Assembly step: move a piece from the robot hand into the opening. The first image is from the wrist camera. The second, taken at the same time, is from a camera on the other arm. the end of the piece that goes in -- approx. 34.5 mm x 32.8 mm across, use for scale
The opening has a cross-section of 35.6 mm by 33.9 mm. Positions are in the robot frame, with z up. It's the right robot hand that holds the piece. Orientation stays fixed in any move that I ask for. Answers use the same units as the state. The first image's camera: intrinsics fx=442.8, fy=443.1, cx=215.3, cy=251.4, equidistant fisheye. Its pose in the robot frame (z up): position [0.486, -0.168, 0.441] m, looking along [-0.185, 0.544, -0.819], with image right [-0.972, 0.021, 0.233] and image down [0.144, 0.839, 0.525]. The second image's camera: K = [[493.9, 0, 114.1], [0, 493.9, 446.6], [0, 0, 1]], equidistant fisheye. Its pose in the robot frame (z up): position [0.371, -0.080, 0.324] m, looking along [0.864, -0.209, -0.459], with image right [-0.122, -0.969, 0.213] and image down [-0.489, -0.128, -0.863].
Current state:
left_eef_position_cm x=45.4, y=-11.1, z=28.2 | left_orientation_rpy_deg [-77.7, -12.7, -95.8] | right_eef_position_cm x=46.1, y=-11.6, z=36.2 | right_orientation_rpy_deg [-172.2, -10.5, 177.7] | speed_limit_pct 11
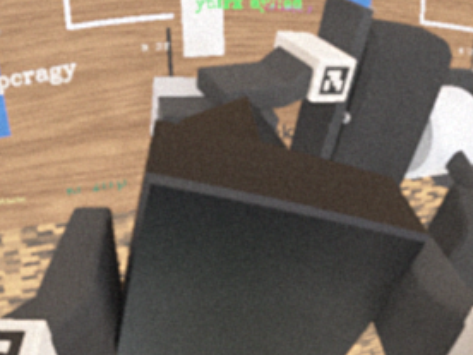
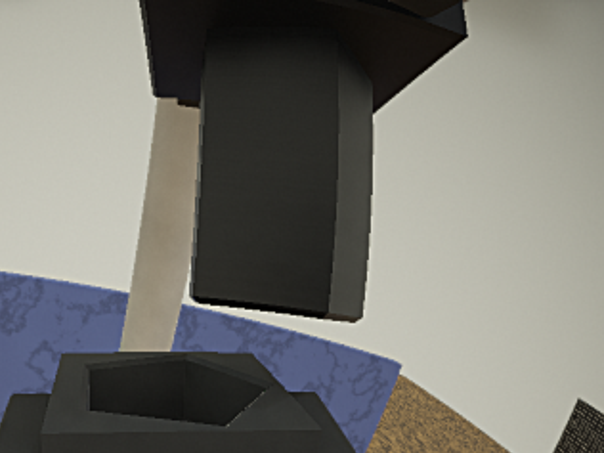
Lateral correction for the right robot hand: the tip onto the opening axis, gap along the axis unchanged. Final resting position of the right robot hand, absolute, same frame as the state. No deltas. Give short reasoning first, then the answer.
Now at x=46.1, y=-11.6, z=36.2
Move by x=0.1, y=1.7, z=-0.4
x: 46.1 + 0.1 = 46.2
y: -11.6 + 1.7 = -9.9
z: 36.2 - 0.4 = 35.8
Final answer: x=46.2, y=-9.9, z=35.8
